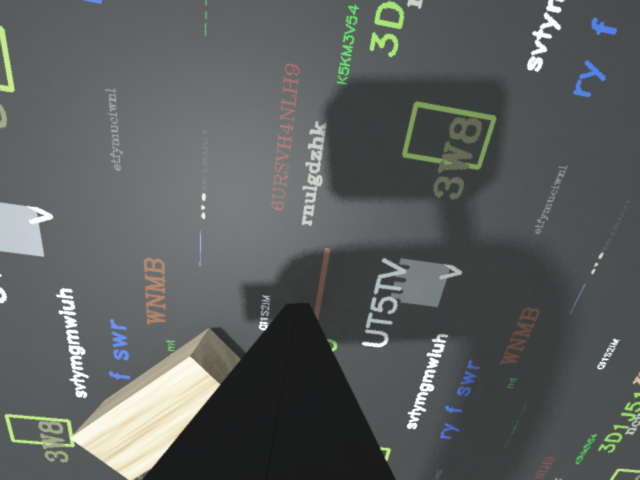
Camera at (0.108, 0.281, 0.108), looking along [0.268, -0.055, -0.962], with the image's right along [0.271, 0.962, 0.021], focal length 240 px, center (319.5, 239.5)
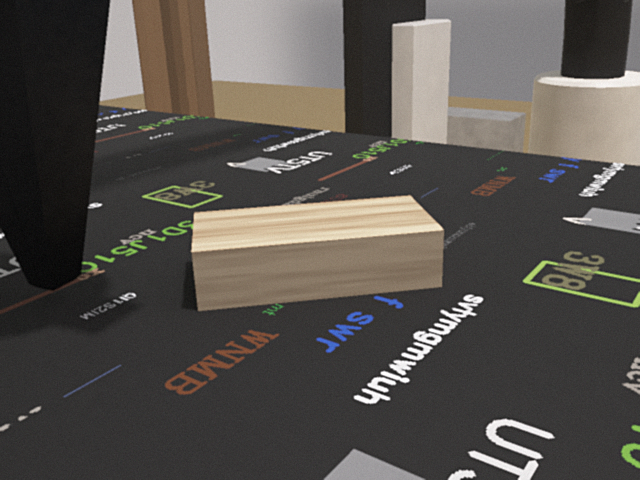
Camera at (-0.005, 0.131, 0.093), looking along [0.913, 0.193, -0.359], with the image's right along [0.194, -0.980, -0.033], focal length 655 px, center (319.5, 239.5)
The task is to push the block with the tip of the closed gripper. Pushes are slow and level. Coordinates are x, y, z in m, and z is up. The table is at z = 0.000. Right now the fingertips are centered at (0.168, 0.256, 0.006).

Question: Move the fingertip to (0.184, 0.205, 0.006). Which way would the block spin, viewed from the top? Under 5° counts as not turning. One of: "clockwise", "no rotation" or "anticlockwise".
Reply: no rotation

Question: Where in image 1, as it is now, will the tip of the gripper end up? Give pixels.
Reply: (213, 362)

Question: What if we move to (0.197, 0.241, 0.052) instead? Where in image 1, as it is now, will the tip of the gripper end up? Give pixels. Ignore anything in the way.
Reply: (274, 469)
